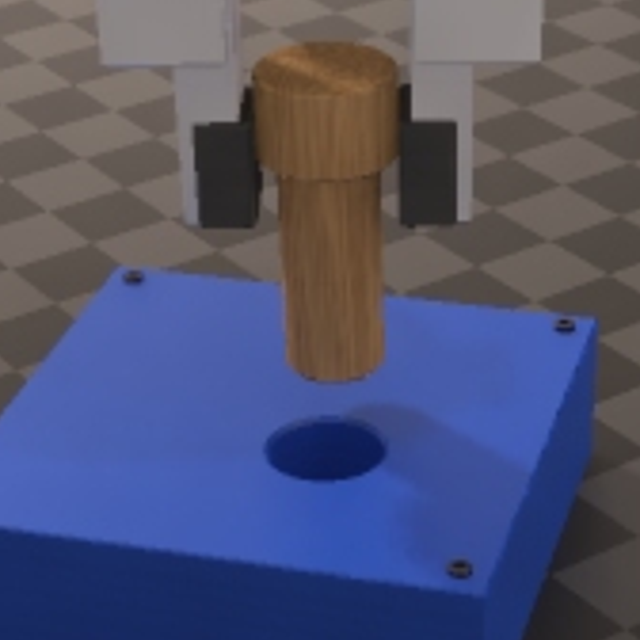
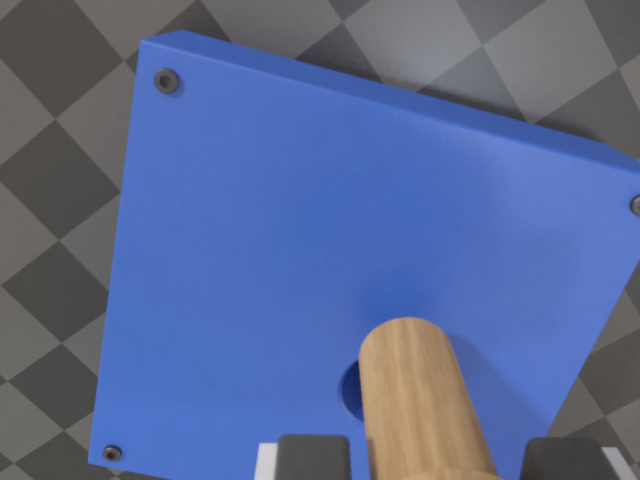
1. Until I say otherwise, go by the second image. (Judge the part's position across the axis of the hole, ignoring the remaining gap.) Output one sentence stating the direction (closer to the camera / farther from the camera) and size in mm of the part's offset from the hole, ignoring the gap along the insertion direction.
The part is 15.3 mm closer to the camera.

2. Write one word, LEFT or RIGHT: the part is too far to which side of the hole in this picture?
RIGHT

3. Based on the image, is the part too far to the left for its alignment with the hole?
No

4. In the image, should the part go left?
Yes
